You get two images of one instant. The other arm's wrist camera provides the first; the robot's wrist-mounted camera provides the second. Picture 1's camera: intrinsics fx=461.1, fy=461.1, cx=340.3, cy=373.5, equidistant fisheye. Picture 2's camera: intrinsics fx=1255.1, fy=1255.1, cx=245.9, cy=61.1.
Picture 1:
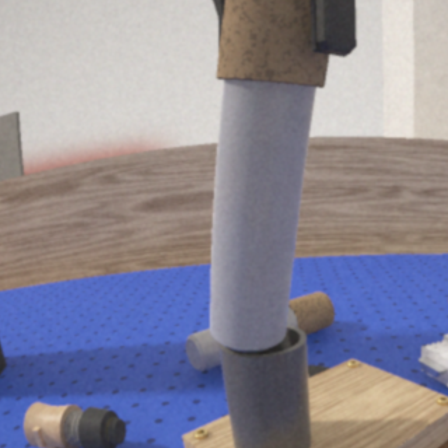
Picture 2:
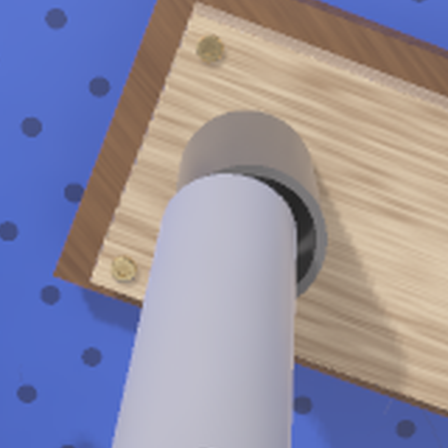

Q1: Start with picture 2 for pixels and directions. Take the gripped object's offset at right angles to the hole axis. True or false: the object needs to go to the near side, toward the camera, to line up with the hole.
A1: False
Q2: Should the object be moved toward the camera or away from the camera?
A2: away from the camera
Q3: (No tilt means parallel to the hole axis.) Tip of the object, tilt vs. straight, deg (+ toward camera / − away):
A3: 12°
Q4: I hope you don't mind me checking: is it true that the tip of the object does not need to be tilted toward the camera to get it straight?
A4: Yes
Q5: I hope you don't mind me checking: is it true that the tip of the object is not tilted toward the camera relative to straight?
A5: No
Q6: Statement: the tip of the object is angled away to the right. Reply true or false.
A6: true
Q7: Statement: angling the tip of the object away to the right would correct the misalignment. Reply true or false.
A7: false
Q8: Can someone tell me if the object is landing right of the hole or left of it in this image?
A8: It's landing left of it.
